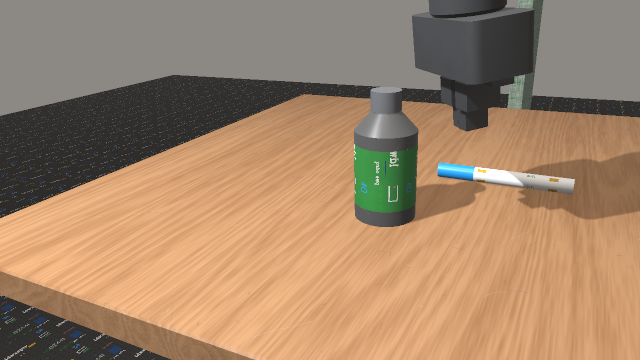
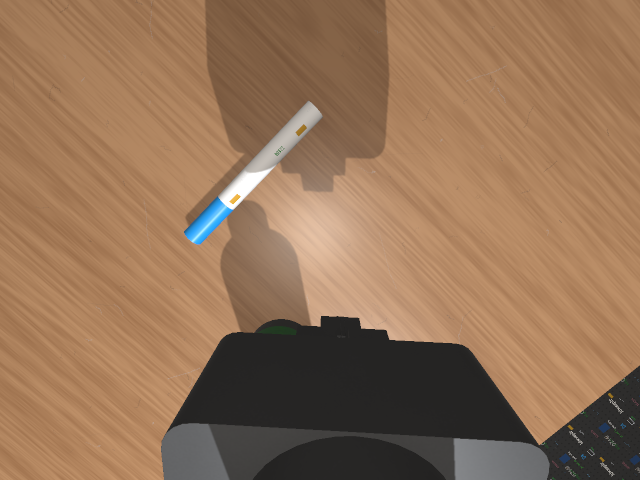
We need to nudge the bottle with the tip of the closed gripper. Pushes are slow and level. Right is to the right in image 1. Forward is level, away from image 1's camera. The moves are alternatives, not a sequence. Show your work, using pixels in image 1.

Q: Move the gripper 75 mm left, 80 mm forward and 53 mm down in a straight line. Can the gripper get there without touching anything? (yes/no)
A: Path of the gripper's tip: [470, 126] to [374, 157]
Height above the table: 93 mm to 40 mm
After 40 mm, the body of the gripper hits the bottle at [394, 87].
Answer: no

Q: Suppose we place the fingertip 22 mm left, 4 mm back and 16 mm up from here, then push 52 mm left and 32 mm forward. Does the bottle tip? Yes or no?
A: Center of mass: [385, 165]
Path: [446, 110] to [381, 104]
The push is 109 mm up, and the edge of the base is 29 mm past the center of mass.
Tipping takes table friction over about 0.3, and most tables have more.
Answer: Yes
